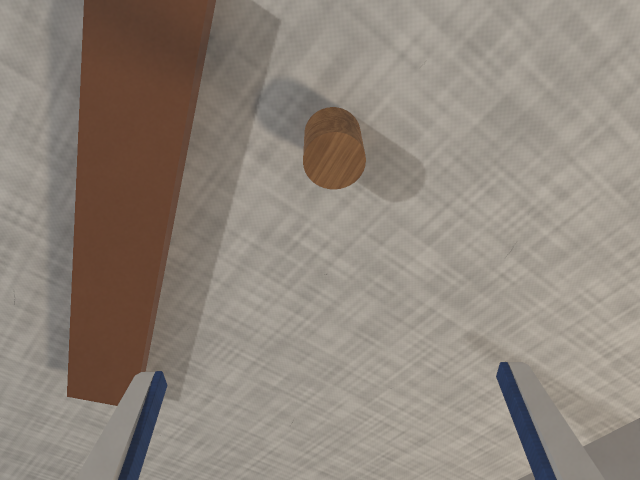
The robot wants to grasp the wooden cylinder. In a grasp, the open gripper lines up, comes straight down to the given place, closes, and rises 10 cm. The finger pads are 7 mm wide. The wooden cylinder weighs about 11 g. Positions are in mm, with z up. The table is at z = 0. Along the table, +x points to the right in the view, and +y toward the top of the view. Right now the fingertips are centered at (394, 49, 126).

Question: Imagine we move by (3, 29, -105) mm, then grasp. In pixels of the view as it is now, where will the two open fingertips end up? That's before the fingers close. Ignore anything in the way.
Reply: (220, 145) and (444, 138)

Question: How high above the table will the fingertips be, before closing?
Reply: 20 mm

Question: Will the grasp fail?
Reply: No

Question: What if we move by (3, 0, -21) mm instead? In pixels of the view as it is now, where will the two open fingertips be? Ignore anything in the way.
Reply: (191, 327) and (487, 319)

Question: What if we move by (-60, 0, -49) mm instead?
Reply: (45, 275) and (303, 267)

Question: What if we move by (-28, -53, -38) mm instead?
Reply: (147, 386) and (379, 380)

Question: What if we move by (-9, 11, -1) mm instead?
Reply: (127, 351) and (472, 342)

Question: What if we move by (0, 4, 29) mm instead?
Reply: (133, 459) and (538, 449)

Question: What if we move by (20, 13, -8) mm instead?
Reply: (231, 327) and (565, 318)

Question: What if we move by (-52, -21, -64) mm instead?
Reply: (94, 290) and (322, 284)
